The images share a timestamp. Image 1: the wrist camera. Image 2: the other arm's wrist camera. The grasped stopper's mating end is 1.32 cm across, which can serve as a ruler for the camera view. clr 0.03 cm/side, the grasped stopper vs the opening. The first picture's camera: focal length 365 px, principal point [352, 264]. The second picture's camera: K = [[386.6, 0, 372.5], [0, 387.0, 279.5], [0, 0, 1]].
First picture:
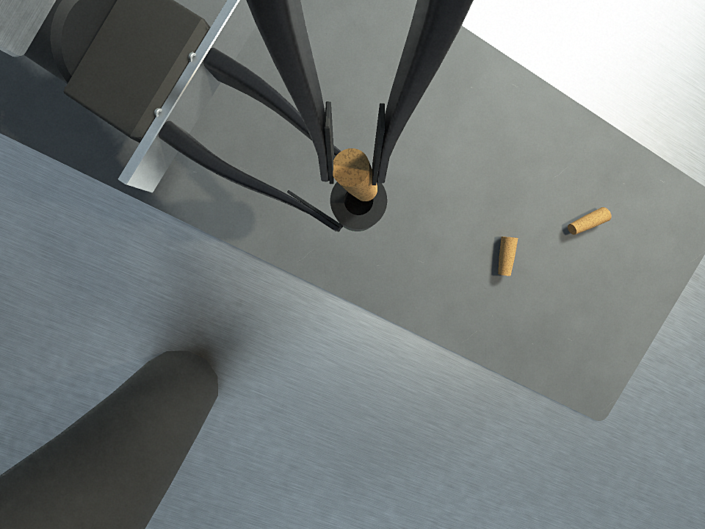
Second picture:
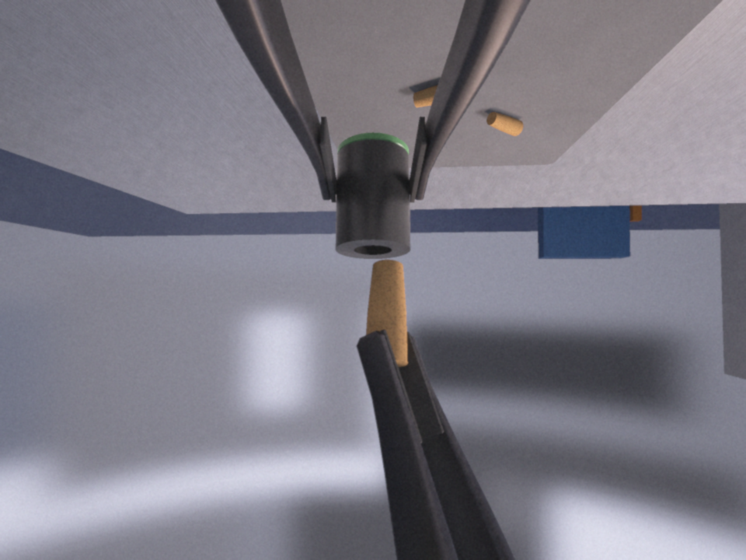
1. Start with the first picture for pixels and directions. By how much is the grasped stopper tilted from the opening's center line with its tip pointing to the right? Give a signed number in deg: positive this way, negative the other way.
11.5

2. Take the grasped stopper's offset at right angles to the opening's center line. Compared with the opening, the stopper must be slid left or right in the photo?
Left

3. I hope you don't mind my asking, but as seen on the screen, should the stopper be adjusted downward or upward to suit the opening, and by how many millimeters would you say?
Downward, 4.3 mm

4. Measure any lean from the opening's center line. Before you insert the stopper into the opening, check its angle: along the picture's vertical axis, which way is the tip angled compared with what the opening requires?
Down

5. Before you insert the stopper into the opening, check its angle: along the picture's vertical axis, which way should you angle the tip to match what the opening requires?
Up
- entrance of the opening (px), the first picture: [358, 200]
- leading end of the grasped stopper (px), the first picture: [365, 189]
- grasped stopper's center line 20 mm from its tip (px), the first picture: [357, 177]
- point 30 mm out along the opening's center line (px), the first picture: [360, 191]
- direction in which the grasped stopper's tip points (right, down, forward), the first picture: [0.20, 0.03, 0.98]
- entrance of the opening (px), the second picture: [373, 250]
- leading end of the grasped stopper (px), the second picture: [387, 266]
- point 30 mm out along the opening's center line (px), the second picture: [373, 335]
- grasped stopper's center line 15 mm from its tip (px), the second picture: [386, 306]
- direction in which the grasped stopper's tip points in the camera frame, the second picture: [0.04, -0.92, 0.39]
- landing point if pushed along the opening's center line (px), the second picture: [387, 250]
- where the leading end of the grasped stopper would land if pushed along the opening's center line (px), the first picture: [365, 191]

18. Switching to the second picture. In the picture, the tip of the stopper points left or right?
right

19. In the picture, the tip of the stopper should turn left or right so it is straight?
left
